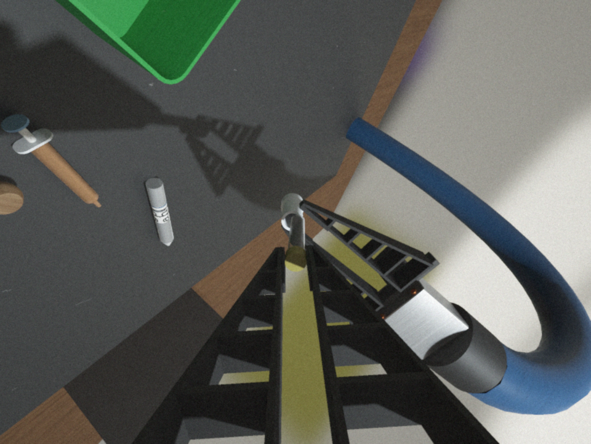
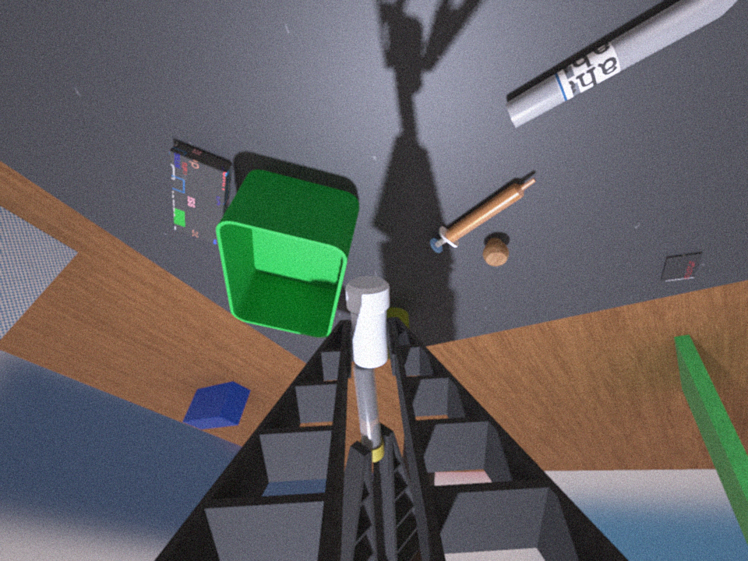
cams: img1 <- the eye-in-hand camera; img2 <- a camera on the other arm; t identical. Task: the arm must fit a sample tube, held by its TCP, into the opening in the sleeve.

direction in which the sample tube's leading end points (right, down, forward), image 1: [0.03, -0.42, 0.91]
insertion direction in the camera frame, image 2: [-0.04, -0.93, -0.36]
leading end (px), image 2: (363, 364)
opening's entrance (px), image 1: (292, 221)
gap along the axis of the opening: 1.9 mm
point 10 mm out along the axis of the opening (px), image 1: (292, 227)
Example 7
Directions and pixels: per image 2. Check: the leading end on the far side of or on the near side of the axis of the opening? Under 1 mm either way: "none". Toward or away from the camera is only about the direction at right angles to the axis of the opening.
near side
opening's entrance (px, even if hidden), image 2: (370, 357)
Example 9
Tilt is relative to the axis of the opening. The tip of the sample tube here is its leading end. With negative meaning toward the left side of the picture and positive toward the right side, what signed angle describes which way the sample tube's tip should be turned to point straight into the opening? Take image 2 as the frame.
+2°
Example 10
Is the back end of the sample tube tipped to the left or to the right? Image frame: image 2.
right
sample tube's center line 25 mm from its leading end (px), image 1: (296, 237)
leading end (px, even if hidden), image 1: (297, 220)
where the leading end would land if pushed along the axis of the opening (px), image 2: (363, 360)
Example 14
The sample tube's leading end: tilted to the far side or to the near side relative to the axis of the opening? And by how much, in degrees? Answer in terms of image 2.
1° to the near side
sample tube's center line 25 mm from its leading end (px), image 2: (368, 407)
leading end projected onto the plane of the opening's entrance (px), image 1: (297, 219)
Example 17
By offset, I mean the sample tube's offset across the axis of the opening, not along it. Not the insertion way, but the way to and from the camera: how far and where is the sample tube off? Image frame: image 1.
1.4 mm too close to the camera
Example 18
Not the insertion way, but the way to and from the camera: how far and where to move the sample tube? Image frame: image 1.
1.4 mm farther from the camera
